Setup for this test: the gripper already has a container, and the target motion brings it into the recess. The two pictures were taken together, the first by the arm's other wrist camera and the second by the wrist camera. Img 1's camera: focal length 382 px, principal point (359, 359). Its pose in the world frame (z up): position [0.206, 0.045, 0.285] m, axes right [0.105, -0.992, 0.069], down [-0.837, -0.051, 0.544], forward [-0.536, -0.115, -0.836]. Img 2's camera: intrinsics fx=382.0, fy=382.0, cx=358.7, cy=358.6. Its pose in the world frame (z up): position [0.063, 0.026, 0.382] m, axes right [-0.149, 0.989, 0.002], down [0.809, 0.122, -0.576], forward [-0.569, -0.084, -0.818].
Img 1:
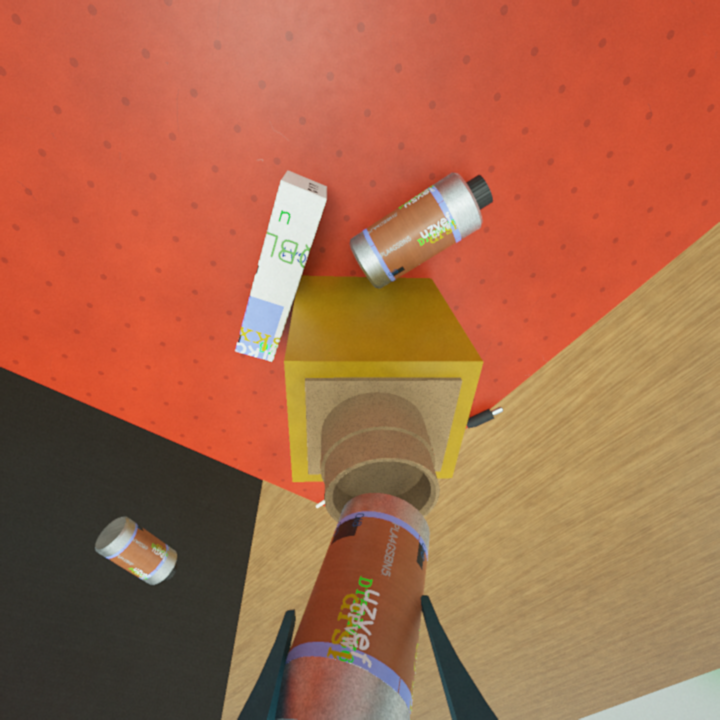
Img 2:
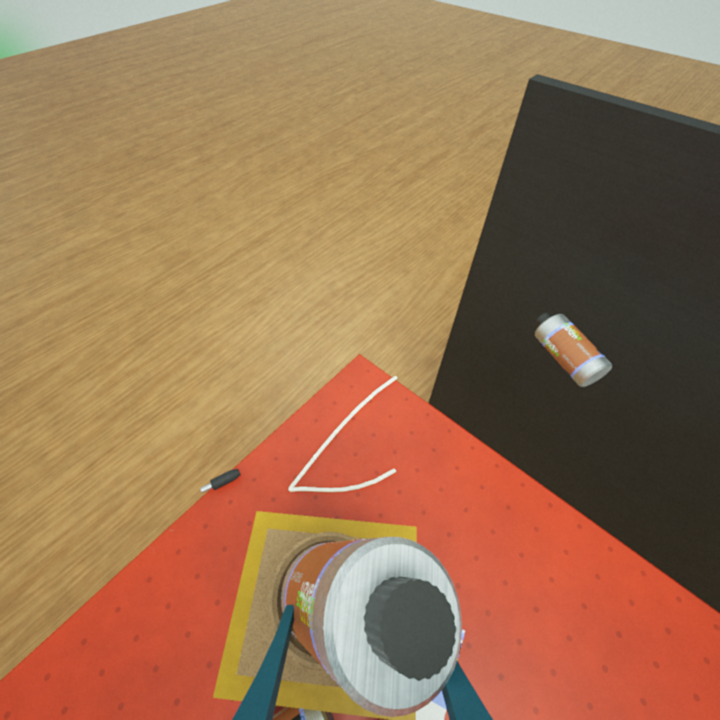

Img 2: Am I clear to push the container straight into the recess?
Not yet. Tilt the container's tail end 18 degrees to the left and 8 degrees toward the top of the picture, pivoting on its leading end. Then guide it straight in.
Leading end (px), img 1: (385, 523)
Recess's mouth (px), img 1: (382, 499)
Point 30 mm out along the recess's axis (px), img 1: (391, 560)
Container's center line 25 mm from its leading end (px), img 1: (373, 574)
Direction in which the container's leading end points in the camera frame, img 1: [0.25, -0.42, 0.87]
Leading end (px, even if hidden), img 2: (325, 592)
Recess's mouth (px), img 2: (326, 594)
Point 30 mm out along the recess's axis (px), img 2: (322, 589)
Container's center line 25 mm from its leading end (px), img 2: (341, 598)
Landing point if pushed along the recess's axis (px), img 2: (327, 594)
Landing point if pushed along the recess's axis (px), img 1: (381, 499)
